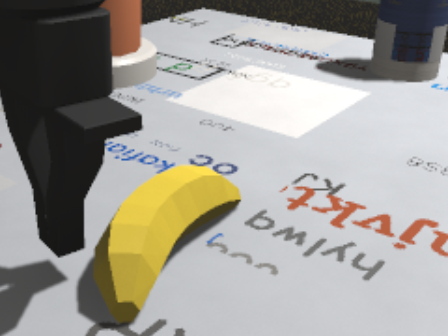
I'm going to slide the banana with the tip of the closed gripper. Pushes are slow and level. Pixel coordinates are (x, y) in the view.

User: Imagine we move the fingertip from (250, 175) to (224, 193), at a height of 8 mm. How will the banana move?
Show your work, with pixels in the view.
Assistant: In the view, it goes mostly left.
The center of mass is at (161, 222). Projected to the push's height, it's at (161, 232).
The push's line passes through the center of mass.
Pushing left, through the center of mass, slides it with almost no turn.
Answer: It slides along with almost no turn.
